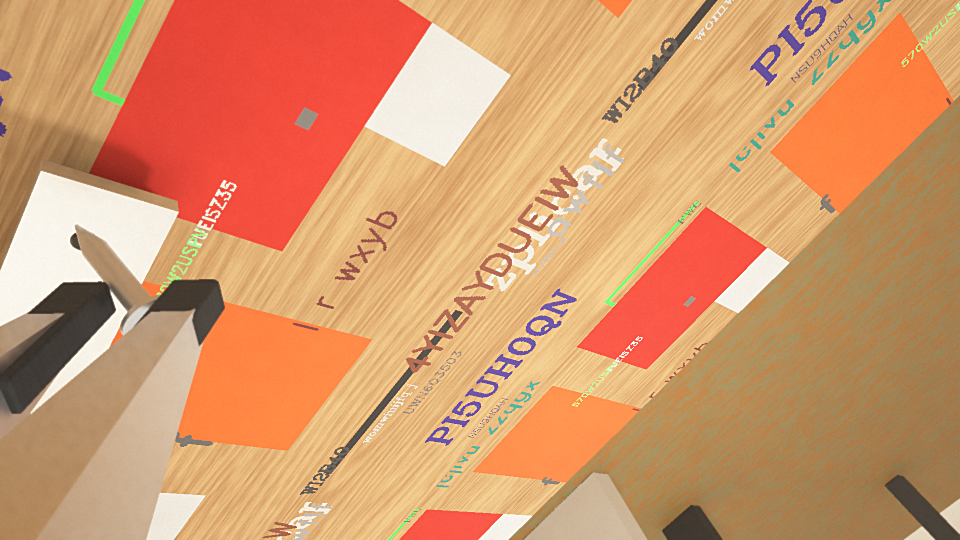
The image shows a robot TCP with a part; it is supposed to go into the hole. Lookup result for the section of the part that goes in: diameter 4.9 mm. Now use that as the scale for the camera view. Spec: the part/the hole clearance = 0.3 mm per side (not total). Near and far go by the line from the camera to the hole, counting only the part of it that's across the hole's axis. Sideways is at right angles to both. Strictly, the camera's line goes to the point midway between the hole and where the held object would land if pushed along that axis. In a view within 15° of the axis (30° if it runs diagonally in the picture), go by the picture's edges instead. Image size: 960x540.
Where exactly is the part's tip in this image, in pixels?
[76, 225]
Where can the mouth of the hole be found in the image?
[84, 241]
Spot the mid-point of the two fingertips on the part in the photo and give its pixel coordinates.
[144, 295]
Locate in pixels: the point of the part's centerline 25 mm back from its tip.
[143, 308]
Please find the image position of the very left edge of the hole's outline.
[69, 240]
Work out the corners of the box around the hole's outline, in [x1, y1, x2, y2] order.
[69, 230, 99, 251]
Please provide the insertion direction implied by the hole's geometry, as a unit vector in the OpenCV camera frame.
[-0.37, -0.62, 0.69]
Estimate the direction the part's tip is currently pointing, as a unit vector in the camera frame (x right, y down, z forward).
[-0.69, -0.64, 0.32]
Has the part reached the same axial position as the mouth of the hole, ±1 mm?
no
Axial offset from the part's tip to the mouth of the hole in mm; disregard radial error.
7.6 mm
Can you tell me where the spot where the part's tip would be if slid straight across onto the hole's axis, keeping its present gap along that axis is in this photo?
[83, 262]
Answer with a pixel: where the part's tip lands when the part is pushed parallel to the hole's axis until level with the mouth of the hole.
[77, 204]
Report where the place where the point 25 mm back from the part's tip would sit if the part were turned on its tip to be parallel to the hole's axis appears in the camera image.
[70, 309]
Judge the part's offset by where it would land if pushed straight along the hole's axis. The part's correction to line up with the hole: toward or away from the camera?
Away
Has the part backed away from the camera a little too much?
No
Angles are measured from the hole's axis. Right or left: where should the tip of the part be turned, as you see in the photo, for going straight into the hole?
right
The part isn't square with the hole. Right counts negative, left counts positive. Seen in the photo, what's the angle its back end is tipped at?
-28°
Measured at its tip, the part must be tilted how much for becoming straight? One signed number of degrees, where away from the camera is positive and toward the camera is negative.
+6°
